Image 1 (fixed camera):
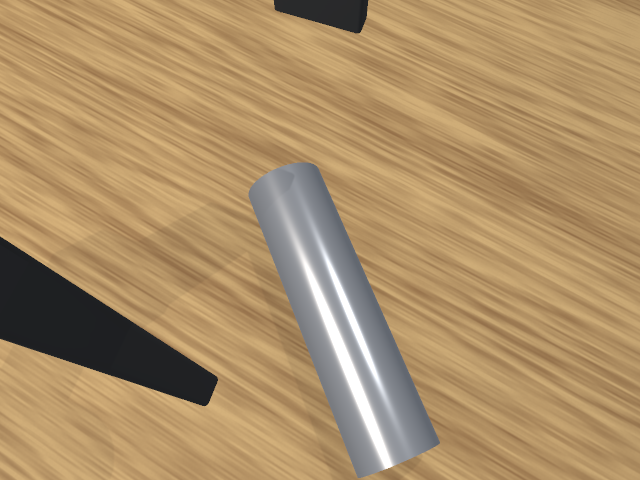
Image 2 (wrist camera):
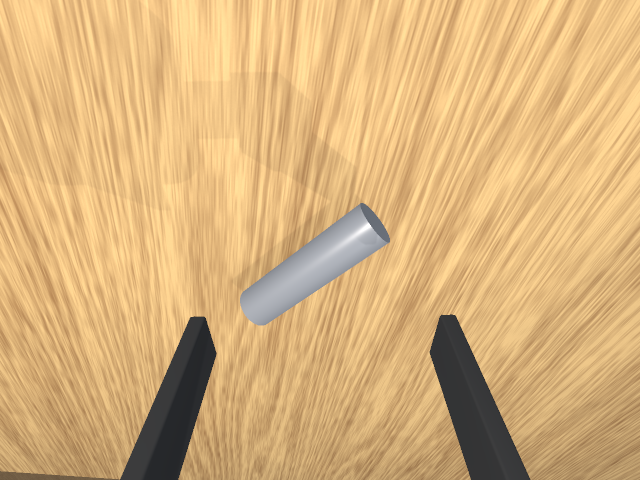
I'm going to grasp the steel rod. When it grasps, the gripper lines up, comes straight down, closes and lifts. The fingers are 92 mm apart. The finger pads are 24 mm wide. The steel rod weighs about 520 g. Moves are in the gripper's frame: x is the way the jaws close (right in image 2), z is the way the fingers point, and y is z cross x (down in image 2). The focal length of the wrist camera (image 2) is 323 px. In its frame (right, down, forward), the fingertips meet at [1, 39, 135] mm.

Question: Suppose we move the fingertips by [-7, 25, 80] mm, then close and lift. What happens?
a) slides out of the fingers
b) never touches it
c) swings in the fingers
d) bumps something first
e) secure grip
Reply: e
